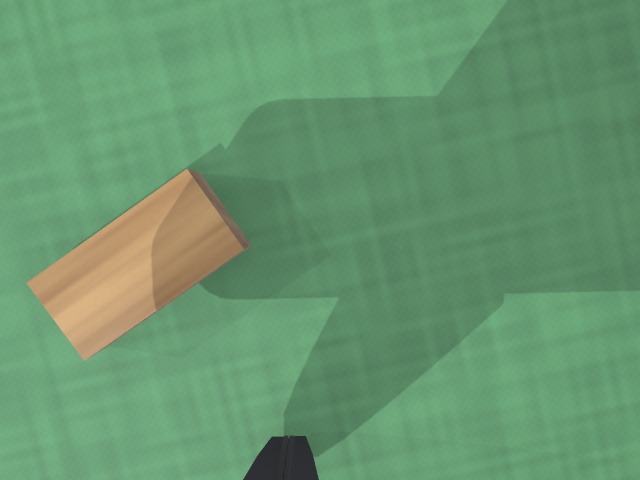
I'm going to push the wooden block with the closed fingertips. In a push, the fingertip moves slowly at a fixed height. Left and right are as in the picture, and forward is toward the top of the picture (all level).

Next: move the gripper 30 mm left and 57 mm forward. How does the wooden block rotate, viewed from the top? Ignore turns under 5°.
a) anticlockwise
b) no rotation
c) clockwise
a
